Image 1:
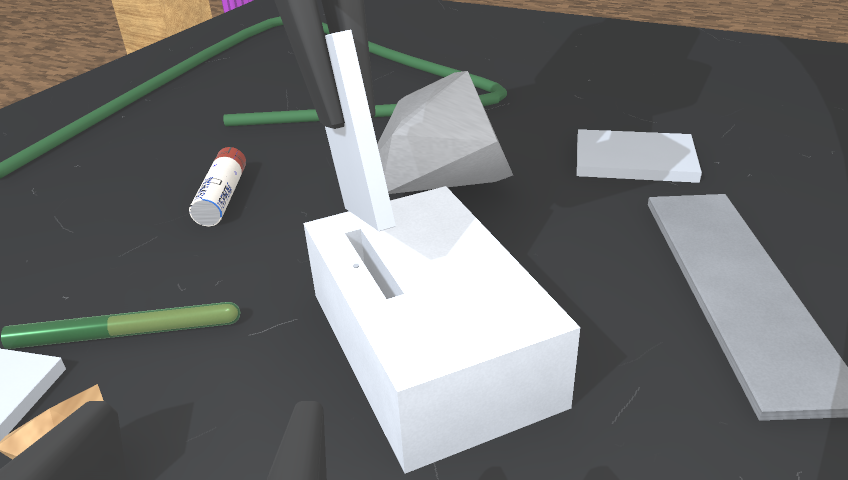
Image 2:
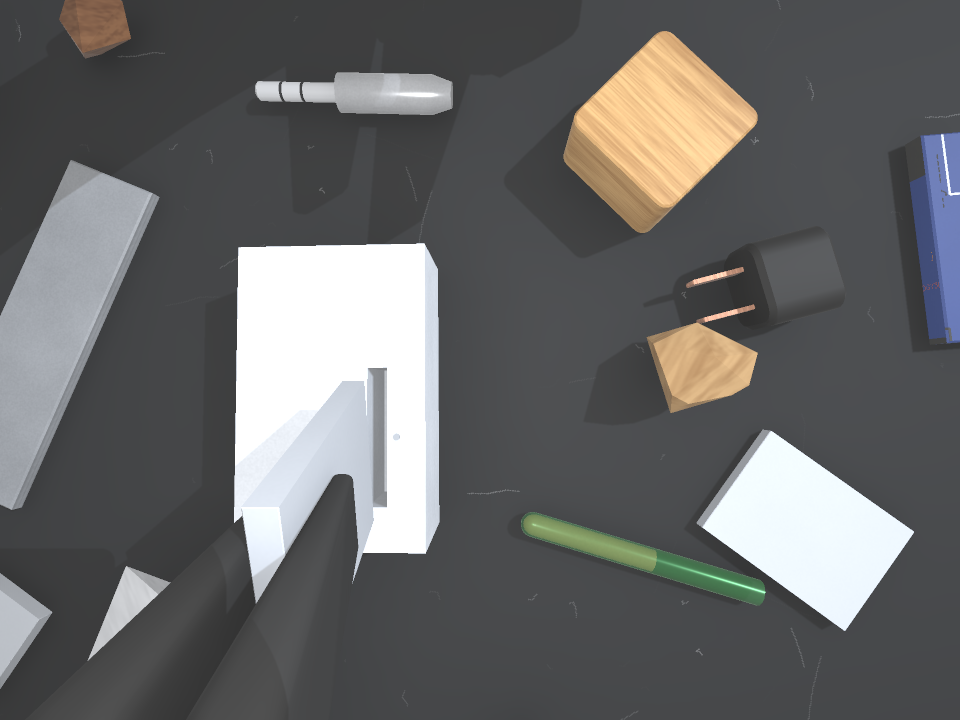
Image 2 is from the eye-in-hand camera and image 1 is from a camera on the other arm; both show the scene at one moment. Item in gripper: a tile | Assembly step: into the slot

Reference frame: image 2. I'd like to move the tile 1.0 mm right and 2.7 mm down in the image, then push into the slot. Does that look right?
No. That move goes the wrong way. Tilt the tile's back end 20° up in the image, pivoting on its leading end. Shift the tile 1.0 mm right and 2.7 mm up in the image. Then slide it straight in.
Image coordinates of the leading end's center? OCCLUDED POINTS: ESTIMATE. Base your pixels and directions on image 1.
(368, 217)
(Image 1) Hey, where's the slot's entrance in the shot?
(372, 261)
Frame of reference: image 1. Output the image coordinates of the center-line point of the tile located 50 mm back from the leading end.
(330, 57)
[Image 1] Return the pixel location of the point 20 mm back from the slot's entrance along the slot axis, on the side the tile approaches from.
(367, 209)
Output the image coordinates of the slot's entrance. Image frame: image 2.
(377, 437)
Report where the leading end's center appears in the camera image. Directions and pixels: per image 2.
(359, 453)
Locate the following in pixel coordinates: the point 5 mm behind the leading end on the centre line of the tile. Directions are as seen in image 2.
(354, 462)
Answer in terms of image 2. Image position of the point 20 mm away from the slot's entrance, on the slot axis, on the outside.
(358, 444)
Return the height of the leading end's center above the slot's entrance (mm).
15.5 mm
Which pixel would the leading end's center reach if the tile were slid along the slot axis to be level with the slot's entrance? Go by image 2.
(373, 446)
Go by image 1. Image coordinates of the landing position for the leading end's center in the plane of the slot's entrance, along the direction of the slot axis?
(372, 256)
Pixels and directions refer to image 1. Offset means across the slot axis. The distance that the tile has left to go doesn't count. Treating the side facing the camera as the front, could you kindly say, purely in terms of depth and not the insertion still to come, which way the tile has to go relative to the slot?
Toward the front
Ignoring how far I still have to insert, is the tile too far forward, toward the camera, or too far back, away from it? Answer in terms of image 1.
It's too far back.
